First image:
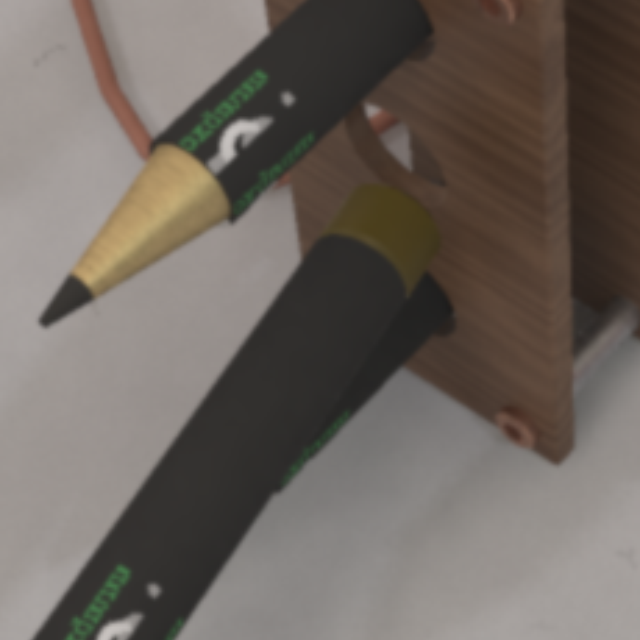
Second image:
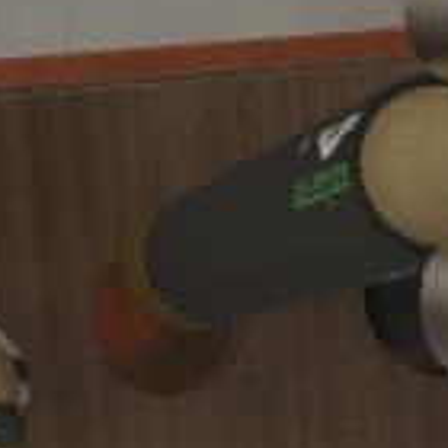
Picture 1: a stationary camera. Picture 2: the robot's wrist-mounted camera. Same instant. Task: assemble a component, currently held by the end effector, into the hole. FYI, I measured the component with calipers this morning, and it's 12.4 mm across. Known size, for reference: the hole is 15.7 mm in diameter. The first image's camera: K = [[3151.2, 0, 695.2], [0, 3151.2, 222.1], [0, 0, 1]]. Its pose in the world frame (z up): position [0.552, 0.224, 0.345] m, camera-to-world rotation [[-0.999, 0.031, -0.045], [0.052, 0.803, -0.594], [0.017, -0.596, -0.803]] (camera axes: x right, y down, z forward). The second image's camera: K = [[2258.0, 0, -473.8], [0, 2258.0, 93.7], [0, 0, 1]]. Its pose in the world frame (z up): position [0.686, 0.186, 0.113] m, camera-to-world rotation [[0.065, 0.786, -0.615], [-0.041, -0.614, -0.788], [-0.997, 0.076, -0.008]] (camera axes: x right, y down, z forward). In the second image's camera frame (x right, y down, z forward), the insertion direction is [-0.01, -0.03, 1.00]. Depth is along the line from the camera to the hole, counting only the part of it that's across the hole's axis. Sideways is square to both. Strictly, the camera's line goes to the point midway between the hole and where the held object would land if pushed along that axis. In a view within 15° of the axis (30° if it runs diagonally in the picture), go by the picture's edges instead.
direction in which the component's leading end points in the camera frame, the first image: [0.43, -0.69, 0.58]
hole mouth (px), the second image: [168, 318]
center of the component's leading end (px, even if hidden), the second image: [185, 266]
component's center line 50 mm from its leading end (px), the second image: [343, 204]
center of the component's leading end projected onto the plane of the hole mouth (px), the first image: [433, 180]

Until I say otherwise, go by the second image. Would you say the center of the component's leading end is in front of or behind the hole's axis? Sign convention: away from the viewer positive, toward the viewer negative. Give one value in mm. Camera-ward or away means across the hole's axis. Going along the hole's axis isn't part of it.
-2.4

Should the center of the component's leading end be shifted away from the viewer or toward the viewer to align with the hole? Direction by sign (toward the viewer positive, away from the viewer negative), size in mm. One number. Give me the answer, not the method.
-2.4
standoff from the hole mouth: 6.5 mm

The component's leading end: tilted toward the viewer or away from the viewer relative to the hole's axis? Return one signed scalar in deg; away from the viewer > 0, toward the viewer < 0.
7
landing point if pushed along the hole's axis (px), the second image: [166, 259]
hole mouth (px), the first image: [395, 156]

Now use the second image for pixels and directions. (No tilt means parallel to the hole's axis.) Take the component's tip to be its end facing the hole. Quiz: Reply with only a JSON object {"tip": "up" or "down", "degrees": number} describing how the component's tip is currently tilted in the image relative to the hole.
{"tip": "down", "degrees": 9}

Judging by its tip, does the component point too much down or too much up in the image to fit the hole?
down

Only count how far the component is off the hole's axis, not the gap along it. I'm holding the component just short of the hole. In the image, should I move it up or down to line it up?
down

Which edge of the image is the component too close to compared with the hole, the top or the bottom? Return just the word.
top
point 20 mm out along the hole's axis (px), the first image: [284, 265]
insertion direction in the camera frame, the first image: [0.60, -0.64, 0.49]
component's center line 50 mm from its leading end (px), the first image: [175, 537]
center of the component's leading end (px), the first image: [398, 215]
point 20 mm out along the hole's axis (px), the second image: [233, 346]

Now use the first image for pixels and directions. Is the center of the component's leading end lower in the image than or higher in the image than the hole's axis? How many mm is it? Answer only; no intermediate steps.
lower, 5.2 mm

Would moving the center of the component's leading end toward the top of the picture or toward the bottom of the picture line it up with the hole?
up
